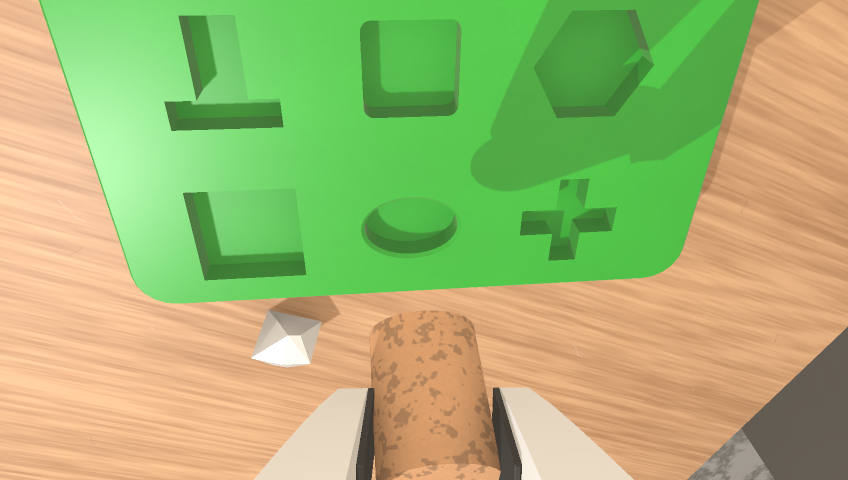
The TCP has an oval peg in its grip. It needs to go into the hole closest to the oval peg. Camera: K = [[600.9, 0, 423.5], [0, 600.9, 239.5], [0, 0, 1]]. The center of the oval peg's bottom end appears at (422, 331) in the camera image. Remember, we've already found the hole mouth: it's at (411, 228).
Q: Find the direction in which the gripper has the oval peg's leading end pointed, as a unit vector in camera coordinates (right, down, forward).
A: [-0.10, -0.72, 0.69]
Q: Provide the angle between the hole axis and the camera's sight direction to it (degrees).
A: 33
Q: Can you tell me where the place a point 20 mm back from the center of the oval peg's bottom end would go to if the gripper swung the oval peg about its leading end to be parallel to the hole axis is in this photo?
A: (431, 400)
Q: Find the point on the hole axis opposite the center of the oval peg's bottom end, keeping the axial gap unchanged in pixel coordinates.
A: (426, 330)
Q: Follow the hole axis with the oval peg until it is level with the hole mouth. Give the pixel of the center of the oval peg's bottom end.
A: (407, 229)
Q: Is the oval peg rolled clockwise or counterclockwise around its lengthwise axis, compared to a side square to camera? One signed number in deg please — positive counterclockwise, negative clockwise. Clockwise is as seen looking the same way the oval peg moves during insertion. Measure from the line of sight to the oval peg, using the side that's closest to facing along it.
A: -5
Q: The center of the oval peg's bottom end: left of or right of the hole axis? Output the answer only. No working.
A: Left
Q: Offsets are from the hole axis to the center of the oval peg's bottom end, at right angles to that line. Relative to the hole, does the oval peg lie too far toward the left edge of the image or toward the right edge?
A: It lies too far toward the left edge.
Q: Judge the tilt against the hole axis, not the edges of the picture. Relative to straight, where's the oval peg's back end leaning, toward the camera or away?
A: It's leaning away from the camera.
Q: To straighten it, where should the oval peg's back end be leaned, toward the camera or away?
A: It should be leaned toward the camera.
